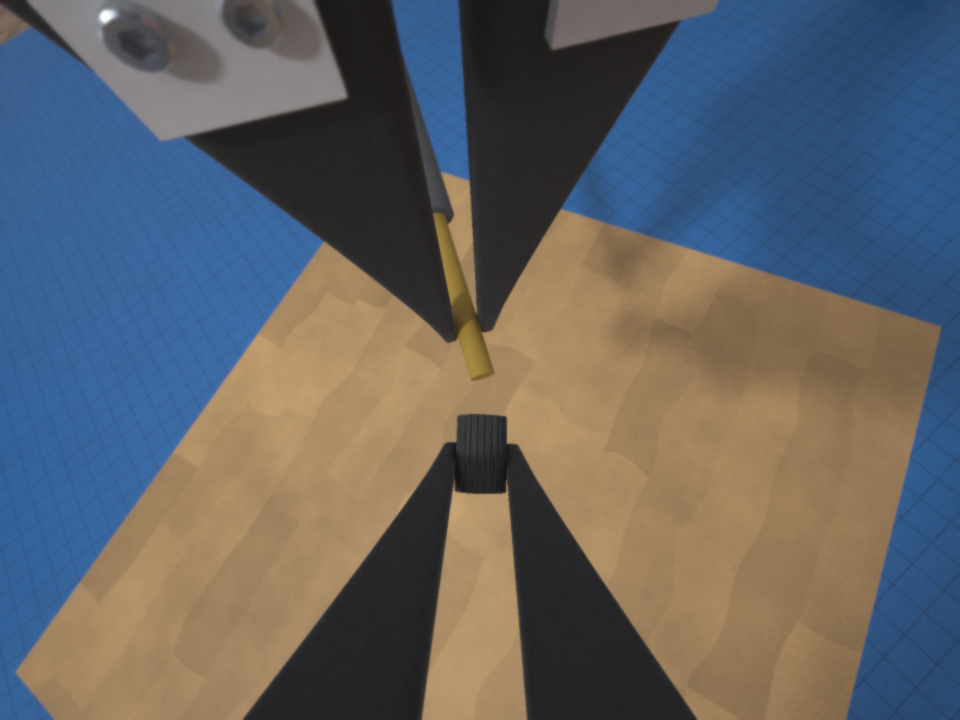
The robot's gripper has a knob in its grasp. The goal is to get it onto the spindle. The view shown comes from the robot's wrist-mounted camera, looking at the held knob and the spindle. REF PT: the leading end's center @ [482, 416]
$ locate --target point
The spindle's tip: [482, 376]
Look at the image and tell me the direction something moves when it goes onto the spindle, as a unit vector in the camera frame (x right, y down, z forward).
[-0.29, -0.93, 0.22]

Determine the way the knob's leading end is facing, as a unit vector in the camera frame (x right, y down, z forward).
[0.03, -0.97, 0.23]

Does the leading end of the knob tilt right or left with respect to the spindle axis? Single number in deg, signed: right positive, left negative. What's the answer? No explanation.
18

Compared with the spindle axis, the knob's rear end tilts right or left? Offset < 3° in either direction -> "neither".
Left

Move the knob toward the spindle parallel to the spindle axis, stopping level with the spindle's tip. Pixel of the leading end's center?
[471, 379]

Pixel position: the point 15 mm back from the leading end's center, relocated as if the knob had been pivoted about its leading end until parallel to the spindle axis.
[497, 469]

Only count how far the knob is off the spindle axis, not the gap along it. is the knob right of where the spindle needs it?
no

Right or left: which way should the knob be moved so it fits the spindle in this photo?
right

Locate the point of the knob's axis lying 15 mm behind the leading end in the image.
[480, 471]
